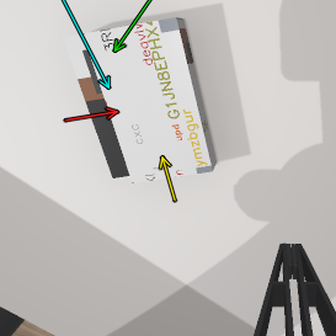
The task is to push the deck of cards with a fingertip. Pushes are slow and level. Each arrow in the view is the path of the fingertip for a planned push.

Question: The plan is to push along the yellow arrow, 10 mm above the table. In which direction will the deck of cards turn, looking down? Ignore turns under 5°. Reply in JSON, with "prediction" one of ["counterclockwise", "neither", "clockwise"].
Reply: {"prediction": "neither"}
